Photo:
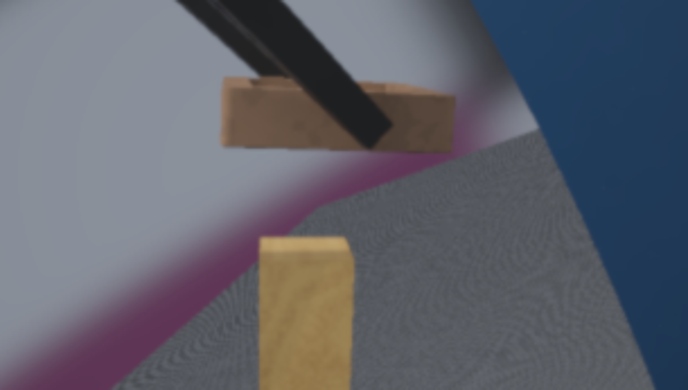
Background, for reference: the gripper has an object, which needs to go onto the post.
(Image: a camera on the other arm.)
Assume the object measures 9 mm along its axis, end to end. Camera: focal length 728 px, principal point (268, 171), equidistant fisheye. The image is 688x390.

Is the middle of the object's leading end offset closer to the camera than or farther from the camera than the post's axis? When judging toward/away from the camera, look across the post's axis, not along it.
Farther
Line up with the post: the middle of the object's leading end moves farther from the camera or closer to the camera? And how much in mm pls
Closer, 8 mm
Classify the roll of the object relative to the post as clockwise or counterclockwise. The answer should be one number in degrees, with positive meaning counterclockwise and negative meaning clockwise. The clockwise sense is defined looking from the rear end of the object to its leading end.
3.1
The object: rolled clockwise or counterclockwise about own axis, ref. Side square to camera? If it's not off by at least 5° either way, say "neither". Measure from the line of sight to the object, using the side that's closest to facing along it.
Counterclockwise
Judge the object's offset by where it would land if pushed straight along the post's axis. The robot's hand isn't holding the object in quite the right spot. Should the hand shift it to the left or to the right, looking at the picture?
It should shift it to the left.
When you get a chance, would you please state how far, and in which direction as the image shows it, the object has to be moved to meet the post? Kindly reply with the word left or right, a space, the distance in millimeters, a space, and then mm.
left 3 mm
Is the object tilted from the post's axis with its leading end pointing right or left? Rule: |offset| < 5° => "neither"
neither
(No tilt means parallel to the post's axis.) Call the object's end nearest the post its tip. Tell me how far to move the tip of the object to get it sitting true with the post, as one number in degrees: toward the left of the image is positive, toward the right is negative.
-2.0°
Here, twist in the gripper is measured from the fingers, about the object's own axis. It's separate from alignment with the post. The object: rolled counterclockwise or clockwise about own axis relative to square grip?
Clockwise
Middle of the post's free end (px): (304, 248)
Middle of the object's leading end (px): (324, 135)
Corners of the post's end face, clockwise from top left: (260, 237), (344, 237), (354, 259), (259, 259)
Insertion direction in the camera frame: [0.00, 0.99, 0.15]
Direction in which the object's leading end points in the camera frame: [-0.03, 0.98, 0.17]
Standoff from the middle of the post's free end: 19 mm
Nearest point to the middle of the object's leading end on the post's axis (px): (305, 140)
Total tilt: 2.4°
